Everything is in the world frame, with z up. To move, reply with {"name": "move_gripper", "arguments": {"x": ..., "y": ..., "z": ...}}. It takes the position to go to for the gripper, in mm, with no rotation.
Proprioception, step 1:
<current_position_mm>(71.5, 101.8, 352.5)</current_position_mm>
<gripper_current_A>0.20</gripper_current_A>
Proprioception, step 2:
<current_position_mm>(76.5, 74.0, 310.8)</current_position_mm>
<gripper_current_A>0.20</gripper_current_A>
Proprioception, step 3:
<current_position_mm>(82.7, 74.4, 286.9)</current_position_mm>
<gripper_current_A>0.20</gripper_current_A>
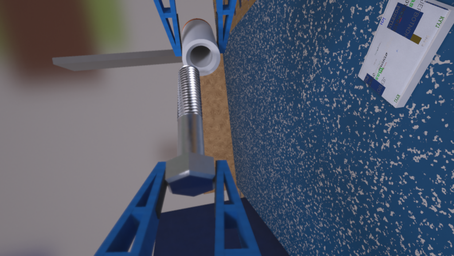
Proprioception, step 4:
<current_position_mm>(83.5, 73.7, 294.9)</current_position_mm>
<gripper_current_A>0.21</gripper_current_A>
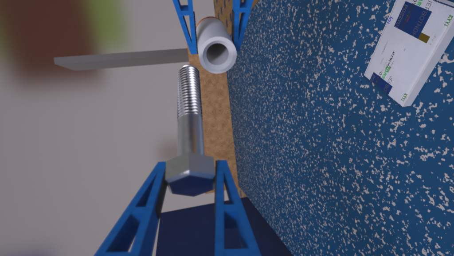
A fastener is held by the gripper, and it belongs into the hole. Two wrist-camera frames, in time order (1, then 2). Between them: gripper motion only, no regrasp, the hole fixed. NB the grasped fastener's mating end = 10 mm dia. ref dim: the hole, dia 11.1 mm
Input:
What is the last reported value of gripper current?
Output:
0.21 A
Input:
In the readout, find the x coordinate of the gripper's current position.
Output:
83.5
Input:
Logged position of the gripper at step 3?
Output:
(82.7, 74.4, 286.9)
